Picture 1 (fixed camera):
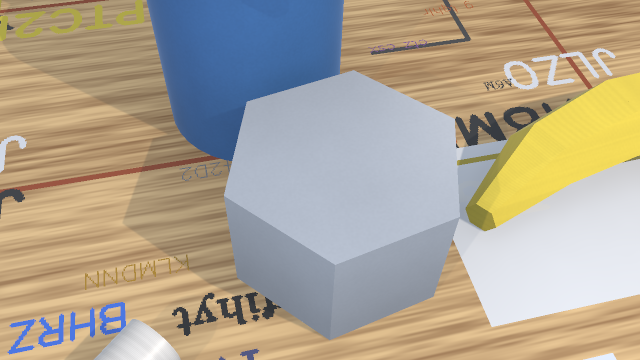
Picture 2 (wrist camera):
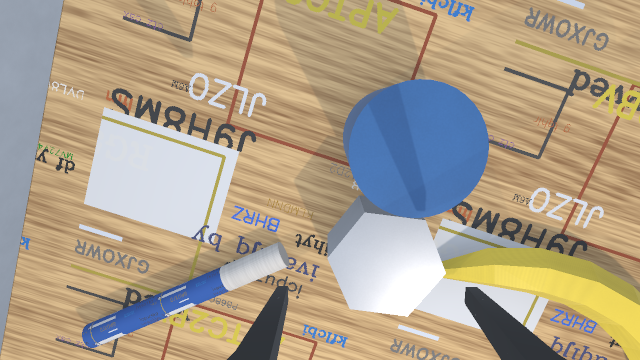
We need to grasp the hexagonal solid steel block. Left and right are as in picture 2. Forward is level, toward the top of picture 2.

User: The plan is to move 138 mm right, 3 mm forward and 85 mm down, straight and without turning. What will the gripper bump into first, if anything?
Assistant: Nothing
